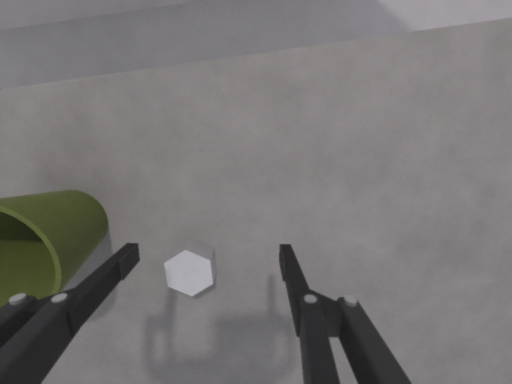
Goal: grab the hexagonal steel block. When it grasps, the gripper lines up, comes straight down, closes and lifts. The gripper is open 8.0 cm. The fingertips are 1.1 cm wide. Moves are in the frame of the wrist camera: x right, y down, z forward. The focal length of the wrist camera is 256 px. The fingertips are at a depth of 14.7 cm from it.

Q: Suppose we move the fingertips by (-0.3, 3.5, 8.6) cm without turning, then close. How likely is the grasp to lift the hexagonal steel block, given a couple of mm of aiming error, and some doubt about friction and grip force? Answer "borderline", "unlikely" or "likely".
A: unlikely
